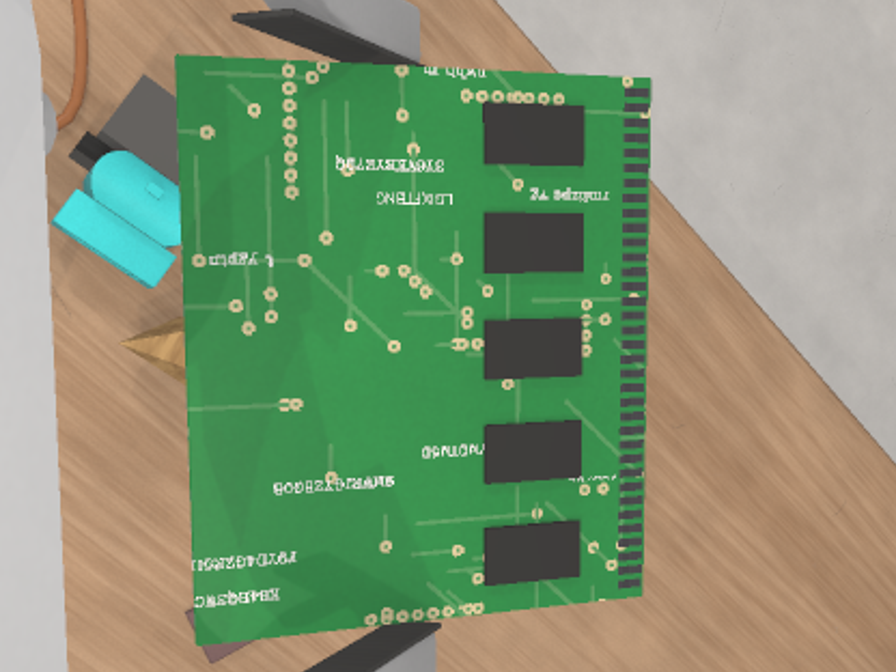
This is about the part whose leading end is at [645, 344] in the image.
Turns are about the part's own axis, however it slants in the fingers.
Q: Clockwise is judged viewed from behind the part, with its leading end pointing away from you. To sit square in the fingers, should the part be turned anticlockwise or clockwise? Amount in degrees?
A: 5 deg anticlockwise

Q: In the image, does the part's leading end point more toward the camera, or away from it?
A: away

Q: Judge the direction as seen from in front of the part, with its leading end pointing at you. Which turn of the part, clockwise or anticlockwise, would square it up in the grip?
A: clockwise

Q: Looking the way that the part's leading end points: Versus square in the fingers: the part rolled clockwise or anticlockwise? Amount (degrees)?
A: 5 deg clockwise

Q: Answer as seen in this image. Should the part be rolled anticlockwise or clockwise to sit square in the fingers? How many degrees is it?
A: 5 deg anticlockwise
